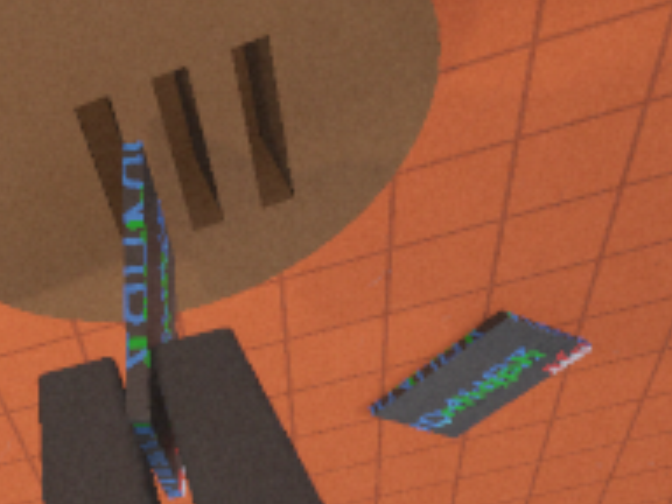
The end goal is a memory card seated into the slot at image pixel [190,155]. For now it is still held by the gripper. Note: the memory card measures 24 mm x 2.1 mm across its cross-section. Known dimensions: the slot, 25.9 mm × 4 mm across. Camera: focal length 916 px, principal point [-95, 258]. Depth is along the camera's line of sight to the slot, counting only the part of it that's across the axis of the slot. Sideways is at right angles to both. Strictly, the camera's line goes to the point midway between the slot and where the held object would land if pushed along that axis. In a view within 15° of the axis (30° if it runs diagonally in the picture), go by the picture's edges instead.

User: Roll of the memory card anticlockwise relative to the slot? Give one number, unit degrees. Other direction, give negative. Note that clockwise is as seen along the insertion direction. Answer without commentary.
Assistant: -1

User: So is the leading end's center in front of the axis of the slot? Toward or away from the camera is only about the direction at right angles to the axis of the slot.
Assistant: no

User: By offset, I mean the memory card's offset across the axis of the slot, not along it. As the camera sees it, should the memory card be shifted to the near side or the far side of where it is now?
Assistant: the near side

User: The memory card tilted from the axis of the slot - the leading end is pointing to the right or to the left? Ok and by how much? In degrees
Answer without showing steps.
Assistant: 16° right

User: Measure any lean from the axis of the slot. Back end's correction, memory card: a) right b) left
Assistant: a

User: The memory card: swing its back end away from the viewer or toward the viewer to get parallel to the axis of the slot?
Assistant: toward
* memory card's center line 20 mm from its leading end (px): [155, 355]
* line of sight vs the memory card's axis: 56°
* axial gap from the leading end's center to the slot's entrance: 0.3 cm
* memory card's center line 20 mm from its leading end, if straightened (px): [200, 331]
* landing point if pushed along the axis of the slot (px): [143, 183]
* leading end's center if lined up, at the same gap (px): [198, 173]
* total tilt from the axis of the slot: 18°
